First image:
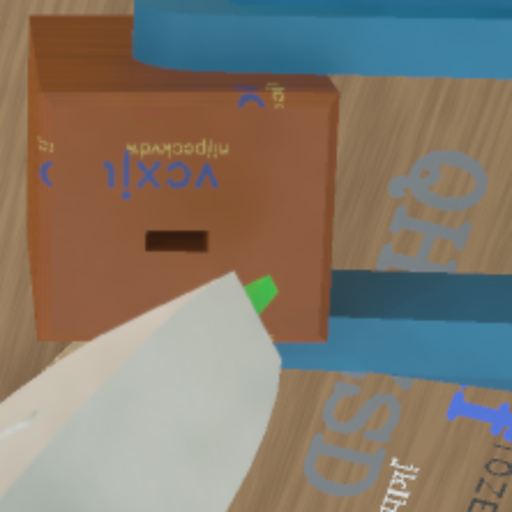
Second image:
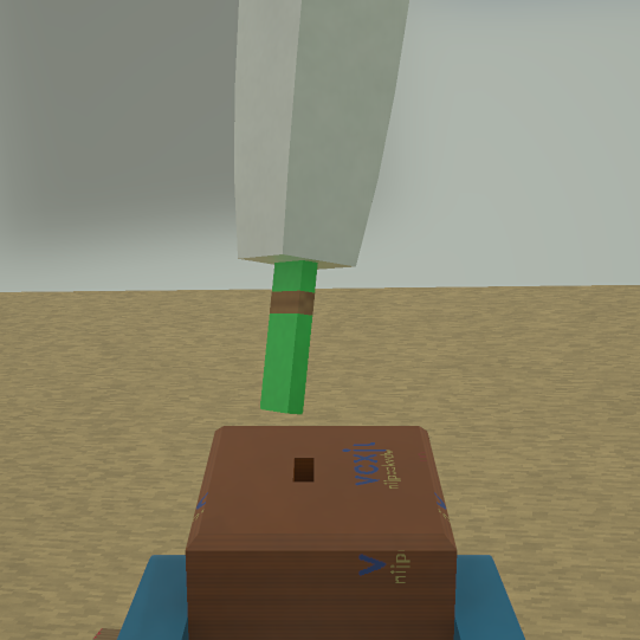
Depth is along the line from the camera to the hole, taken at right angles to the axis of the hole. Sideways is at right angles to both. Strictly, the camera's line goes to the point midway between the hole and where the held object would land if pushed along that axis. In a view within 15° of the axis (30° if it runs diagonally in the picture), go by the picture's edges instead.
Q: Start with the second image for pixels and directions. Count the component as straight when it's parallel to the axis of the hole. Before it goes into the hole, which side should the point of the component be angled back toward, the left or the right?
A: It should be angled back toward the right.
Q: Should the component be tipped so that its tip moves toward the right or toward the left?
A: Its tip should move toward the right.
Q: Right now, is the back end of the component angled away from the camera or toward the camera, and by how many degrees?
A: Away from the camera, 20 degrees
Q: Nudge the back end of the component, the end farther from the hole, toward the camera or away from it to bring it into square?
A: Toward the camera
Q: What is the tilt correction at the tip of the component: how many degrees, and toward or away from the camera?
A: 20° away from the camera
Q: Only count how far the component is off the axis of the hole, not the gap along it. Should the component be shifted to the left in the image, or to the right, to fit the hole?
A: It should be shifted to the right.
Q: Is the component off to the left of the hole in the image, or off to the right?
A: It's off to the left.
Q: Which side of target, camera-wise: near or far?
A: Near.
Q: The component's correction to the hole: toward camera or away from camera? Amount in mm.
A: Away from camera, 4.6 mm.
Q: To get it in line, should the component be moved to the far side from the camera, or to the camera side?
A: To the far side from the camera, 4.6 mm.
